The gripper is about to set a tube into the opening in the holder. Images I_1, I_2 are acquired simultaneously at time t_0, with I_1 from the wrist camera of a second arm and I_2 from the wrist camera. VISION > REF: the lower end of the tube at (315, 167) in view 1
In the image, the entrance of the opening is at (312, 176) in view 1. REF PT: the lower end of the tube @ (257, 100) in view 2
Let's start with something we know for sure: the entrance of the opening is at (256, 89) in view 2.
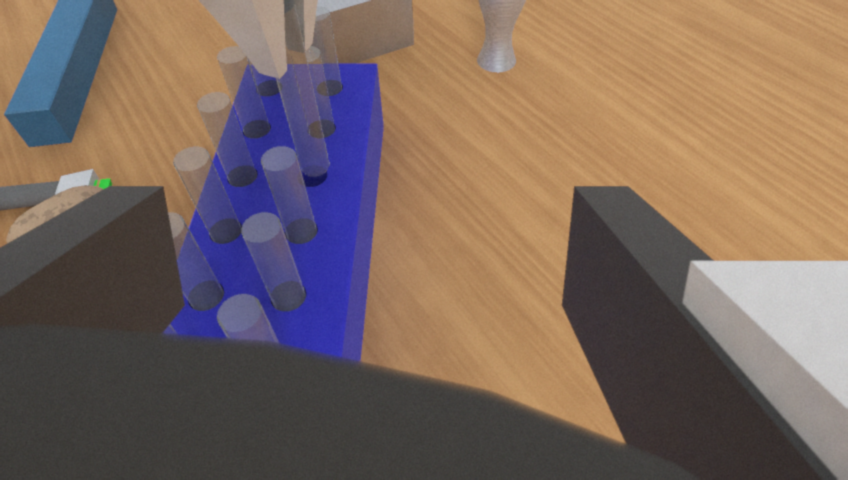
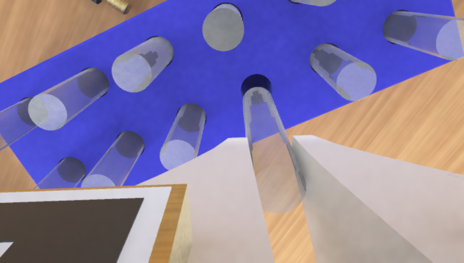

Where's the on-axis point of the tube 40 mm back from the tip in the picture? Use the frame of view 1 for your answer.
(290, 63)

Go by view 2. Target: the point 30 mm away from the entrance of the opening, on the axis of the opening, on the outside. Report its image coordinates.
(263, 118)

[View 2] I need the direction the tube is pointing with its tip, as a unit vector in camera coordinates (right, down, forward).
[0.00, -0.35, 0.94]

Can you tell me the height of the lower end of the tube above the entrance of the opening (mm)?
5.1 mm

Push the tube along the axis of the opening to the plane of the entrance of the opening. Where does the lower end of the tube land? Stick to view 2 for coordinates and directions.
(256, 96)

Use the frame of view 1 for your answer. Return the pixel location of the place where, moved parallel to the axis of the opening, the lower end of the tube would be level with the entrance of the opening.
(318, 178)

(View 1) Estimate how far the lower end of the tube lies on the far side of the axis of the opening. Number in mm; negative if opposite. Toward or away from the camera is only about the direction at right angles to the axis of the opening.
-1.6

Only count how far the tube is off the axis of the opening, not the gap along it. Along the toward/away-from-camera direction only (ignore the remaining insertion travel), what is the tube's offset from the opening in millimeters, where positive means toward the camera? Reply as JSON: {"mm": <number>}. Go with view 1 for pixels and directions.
{"mm": 1.6}

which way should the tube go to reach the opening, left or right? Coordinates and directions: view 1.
left

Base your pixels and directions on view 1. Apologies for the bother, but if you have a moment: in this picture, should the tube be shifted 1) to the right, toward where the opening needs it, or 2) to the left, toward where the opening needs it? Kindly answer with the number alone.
2

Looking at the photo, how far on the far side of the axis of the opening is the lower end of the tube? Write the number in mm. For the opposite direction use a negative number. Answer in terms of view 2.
2.3

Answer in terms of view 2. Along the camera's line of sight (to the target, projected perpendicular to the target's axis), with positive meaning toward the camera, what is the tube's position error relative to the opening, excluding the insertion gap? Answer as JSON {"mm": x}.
{"mm": -2.3}
